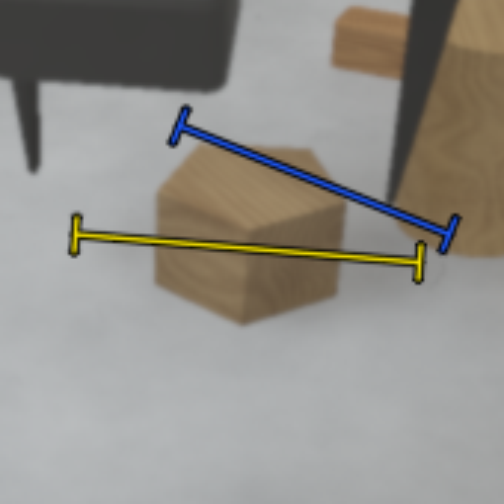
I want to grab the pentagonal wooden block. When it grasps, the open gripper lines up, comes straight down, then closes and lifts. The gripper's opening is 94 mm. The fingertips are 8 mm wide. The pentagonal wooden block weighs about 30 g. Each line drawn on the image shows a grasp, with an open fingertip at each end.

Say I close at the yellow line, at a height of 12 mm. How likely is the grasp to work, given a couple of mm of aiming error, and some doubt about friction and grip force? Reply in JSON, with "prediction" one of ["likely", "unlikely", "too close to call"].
{"prediction": "likely"}
